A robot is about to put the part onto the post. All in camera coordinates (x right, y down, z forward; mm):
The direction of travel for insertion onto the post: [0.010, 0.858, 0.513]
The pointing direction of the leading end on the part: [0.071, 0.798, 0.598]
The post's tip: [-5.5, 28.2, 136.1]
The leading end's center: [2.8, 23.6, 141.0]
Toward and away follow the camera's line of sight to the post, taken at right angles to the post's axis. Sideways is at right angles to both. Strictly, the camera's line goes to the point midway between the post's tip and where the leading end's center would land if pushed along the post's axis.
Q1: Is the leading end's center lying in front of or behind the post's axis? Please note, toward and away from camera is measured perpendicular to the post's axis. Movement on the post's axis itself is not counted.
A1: Behind
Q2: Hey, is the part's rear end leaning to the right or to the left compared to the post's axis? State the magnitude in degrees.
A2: 4° left
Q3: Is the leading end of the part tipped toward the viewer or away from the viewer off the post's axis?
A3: Away
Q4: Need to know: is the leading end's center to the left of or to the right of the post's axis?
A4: Right
